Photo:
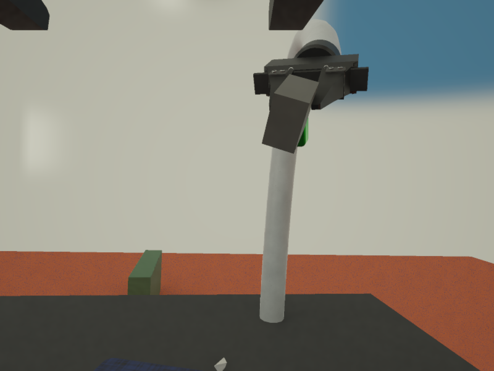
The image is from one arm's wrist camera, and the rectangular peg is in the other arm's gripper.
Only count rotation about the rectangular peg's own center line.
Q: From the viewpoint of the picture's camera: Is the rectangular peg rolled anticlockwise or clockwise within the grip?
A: clockwise
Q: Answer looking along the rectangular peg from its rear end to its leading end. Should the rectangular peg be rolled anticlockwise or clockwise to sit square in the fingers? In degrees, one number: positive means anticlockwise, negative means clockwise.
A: -18
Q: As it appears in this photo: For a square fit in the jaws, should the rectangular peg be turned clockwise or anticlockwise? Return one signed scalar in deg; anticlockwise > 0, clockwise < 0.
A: 18
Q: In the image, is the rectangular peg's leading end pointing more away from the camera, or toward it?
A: toward
